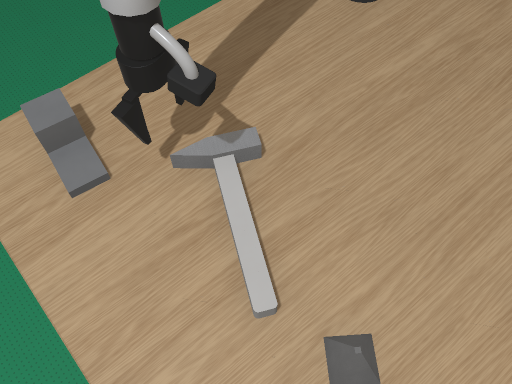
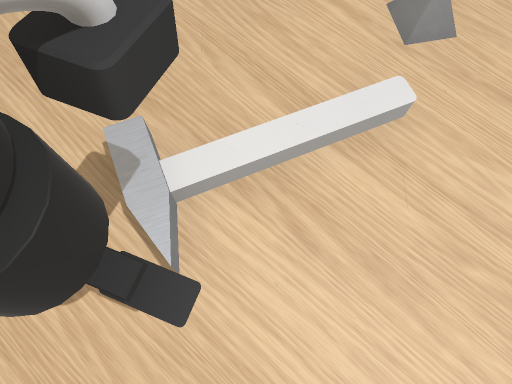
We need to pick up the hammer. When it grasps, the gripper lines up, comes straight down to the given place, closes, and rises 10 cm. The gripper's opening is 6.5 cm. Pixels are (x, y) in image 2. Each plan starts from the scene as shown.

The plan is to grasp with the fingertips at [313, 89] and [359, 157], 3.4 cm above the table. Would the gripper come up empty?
Yes.

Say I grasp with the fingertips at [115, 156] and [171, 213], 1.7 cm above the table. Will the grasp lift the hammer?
No.
